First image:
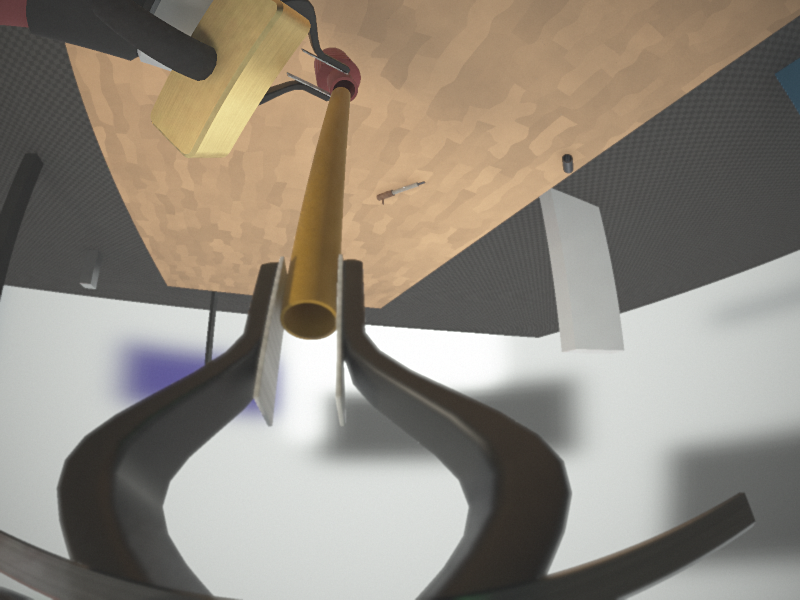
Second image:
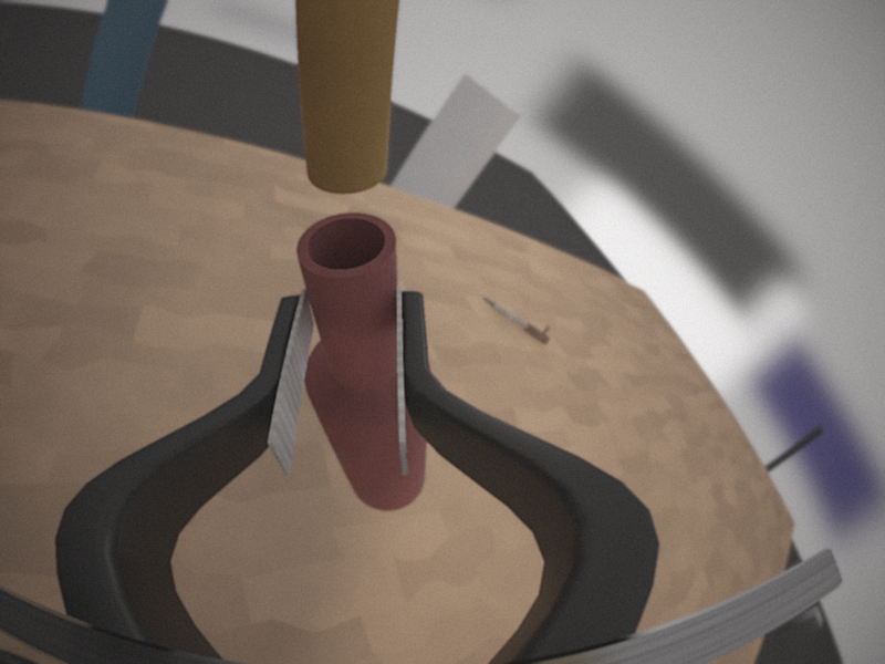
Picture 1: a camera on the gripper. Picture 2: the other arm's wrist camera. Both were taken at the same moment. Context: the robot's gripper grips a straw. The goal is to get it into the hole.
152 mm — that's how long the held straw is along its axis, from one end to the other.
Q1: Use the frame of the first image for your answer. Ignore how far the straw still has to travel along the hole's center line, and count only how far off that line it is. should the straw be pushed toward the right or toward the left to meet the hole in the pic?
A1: toward the right
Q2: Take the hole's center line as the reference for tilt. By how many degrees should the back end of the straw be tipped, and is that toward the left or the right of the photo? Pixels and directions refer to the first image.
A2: 7.3°, toward the right.
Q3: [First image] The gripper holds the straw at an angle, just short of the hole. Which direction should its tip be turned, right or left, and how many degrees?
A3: Left, 7.3 degrees
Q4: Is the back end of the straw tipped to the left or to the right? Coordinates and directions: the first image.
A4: left
